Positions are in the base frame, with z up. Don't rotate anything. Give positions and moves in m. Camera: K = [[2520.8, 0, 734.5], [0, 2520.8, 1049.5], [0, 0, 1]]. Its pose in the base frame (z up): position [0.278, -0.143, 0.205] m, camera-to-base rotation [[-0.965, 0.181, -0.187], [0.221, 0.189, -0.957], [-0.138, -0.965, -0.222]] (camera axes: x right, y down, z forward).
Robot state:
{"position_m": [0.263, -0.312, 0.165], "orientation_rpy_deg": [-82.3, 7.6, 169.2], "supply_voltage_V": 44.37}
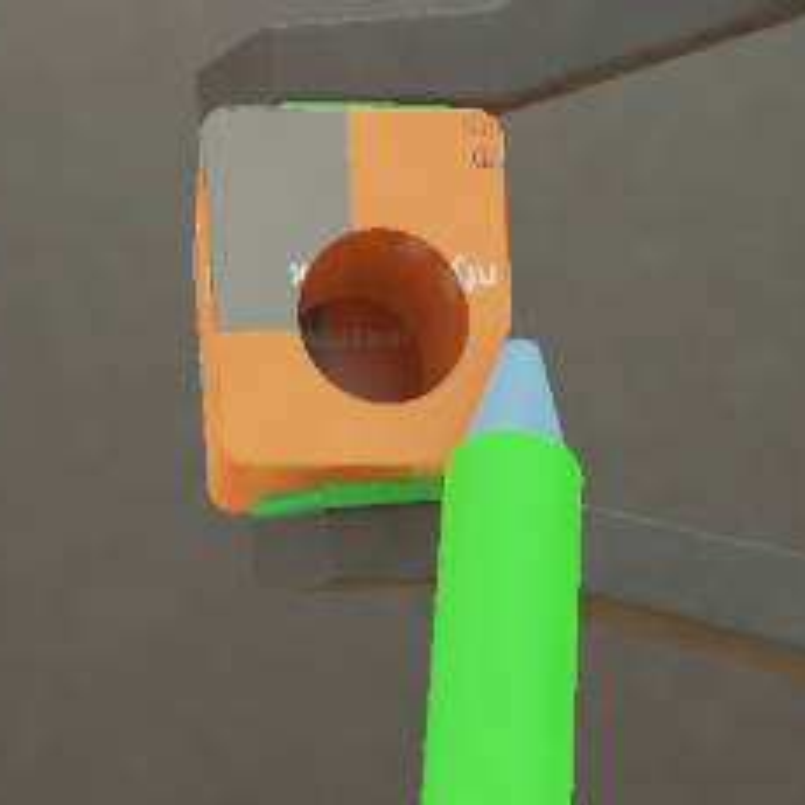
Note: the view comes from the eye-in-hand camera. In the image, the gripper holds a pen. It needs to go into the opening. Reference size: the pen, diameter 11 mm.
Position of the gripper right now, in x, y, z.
[0.263, -0.312, 0.165]

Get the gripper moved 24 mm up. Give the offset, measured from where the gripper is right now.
[0.000, 0.000, 0.024]
